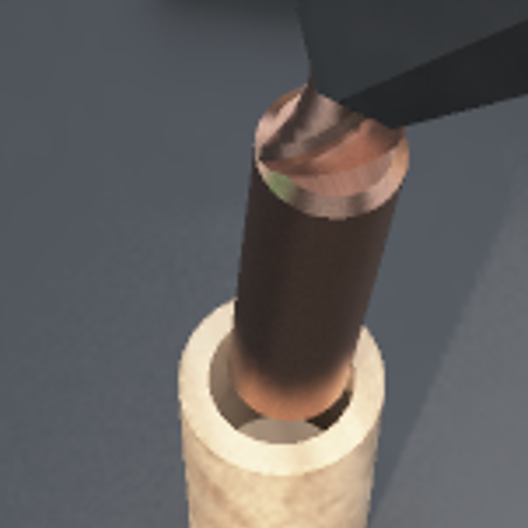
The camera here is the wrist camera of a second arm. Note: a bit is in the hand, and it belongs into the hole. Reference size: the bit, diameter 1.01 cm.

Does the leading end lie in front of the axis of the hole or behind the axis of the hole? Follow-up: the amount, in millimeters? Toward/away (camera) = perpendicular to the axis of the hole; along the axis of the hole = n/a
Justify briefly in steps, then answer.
Leading end at (288, 368), hole at (281, 377)
Gap along the axis ≈ 2.9 mm
Pushed straight in, it lands at (287, 383)
Its miss has a component of 6.0 px toward the viewer
Scale that way ≈ 10.66 px/mm
Offset = 6.0 / 10.66 = 0.6 mm
Answer: 0.6 mm in front

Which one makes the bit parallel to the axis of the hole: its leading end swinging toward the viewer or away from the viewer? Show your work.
If it were straight, the bit would be seen about 27° from end-on
It's seen about 23° from end-on
Its back end leans 27 - 23 = 4° toward the viewer, so its leading end points away from the viewer
Answer: Toward

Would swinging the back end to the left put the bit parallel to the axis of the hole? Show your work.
Leading end at (288, 368)
30 mm back along its center line: (322, 198)
If it were straight, that would be at (294, 173)
The difference has a component of 28.3 px to the right
At about 14.55 px/mm, that's 28.3 / 14.55 = 1.9 mm
Its back end leans asin(1.9 / 30) = 4° that way, so its leading end points to the left
Answer: Yes
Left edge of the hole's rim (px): (208, 375)
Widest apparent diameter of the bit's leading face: 97 px
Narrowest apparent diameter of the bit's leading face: 89 px
